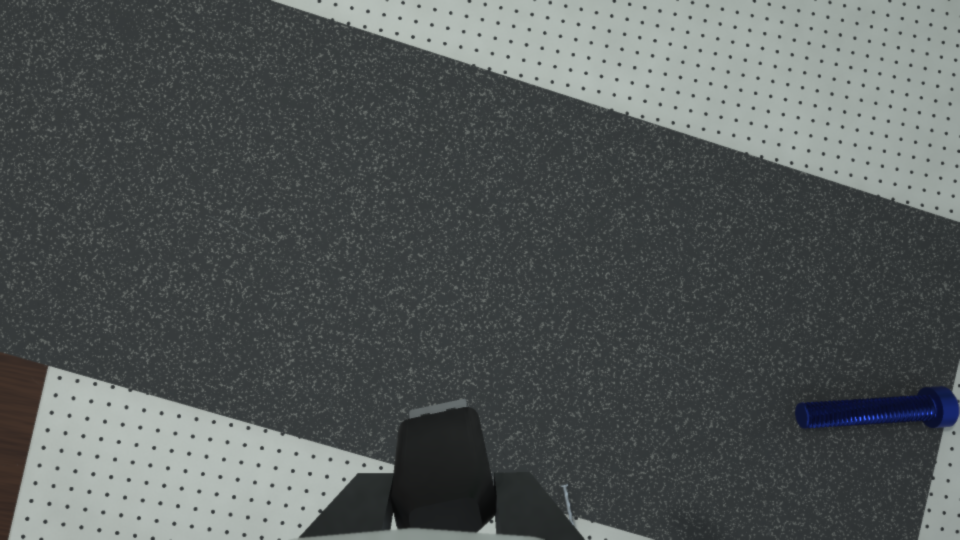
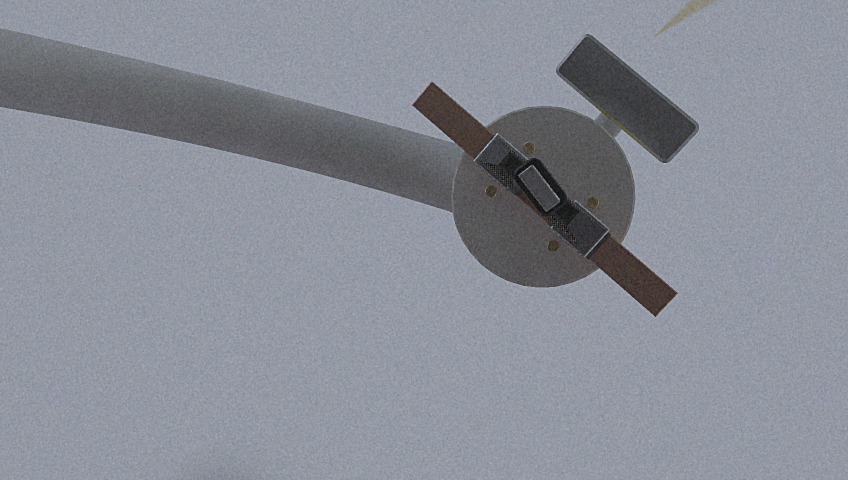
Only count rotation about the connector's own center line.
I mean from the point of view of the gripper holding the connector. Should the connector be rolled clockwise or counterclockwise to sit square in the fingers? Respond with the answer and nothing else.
Clockwise
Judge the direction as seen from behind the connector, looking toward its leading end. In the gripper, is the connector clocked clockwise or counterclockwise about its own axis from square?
Counterclockwise
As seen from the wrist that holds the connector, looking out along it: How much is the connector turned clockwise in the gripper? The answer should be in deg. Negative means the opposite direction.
-11
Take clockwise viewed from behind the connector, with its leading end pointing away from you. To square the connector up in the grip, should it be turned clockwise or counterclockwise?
Clockwise
